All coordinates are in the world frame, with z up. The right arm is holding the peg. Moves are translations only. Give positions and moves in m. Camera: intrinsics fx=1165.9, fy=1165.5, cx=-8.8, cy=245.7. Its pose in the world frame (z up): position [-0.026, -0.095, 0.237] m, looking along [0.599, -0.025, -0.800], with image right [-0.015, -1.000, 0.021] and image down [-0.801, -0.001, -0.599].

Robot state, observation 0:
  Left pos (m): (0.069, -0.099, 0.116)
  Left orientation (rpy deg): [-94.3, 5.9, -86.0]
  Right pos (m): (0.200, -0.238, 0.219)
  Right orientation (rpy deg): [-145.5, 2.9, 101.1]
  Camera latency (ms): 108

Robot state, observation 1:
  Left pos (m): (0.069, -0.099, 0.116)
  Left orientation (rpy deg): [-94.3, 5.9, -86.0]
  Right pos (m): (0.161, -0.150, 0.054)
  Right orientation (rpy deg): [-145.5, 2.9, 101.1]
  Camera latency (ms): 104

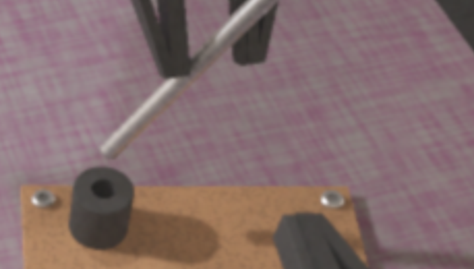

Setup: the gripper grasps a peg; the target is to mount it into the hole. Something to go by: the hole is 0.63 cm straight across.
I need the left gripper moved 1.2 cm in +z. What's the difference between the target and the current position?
(0.000, 0.000, 0.012)

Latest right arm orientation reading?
[-145.5, 2.9, 101.1]

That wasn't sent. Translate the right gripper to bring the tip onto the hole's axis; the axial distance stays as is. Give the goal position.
(0.157, -0.150, 0.054)
